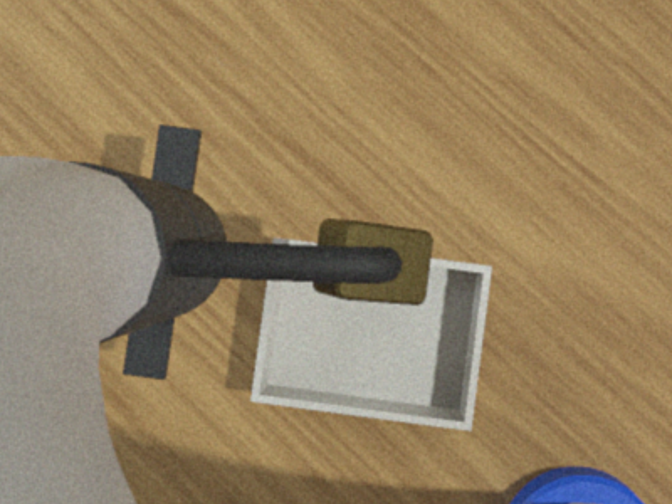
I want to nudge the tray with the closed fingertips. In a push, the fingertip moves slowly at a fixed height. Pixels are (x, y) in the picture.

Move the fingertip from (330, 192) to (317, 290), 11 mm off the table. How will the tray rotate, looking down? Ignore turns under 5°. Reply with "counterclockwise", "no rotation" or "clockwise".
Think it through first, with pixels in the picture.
In the picture, it goes mostly down.
The center of mass is at (372, 329).
The push's line passes left of the center of mass.
Pushing down, left of the center of mass, turns it counterclockwise.
Answer: counterclockwise
